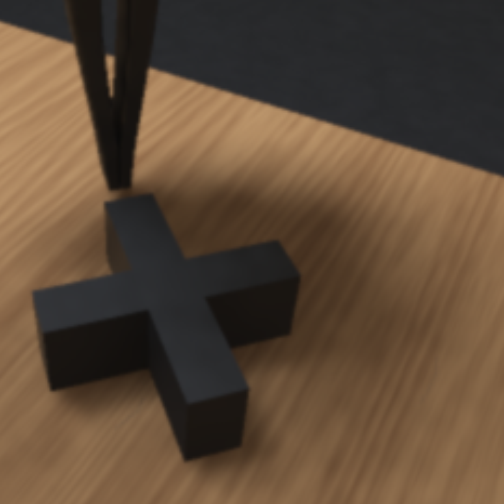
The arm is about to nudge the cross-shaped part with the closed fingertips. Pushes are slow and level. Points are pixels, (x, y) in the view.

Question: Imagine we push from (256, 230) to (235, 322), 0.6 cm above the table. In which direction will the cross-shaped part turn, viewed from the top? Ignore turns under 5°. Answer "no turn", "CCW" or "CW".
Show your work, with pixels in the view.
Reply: In the view, it goes mostly down.
The center of mass is at (166, 314). Projected to the push's height, it's at (166, 330).
The push's line passes right of the center of mass.
Pushing down, right of the center of mass, turns it clockwise.
Answer: CW
